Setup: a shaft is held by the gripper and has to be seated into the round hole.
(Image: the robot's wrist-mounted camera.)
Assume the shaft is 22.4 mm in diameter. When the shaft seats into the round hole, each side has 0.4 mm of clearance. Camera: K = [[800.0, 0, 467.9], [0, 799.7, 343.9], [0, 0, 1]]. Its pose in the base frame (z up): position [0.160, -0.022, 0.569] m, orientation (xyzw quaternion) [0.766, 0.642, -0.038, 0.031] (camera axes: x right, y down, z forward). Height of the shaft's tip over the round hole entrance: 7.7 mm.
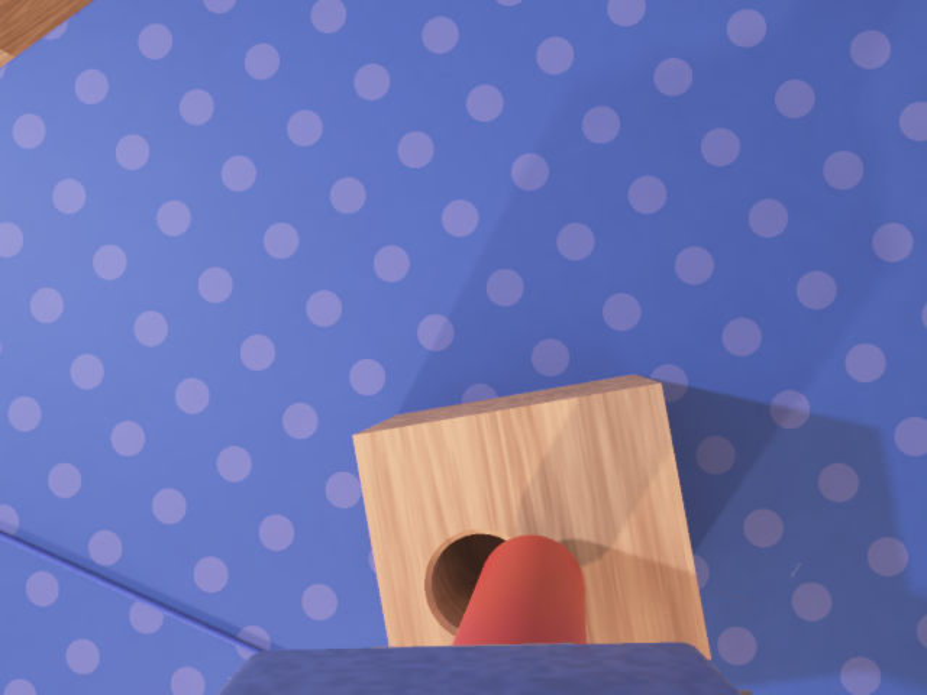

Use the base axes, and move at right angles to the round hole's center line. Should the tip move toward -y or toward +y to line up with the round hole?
-y
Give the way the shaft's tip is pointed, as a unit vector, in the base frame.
[-0.01, 0.04, -1.00]
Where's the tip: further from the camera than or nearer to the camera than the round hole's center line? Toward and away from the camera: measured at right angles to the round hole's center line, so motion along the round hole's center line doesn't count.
nearer
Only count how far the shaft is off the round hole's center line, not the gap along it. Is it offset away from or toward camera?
Toward
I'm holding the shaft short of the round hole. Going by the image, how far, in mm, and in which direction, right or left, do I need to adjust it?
11.0 mm, left
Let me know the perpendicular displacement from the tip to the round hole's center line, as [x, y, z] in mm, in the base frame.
[0.5, -11.9, 0.0]
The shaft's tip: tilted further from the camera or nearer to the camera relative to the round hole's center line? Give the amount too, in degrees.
nearer, 1°
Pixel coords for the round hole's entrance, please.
(481,586)
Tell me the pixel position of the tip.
(532,586)
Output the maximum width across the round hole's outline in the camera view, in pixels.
104 px
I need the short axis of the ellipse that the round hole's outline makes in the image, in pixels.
100 px
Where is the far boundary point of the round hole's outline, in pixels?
(472,636)
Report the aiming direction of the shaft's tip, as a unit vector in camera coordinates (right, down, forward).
[0.13, -0.01, 0.99]
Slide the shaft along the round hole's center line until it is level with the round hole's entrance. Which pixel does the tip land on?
(532,576)
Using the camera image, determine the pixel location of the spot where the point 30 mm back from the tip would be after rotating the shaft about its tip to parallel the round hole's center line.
(529,637)
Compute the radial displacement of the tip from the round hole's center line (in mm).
11.9 mm
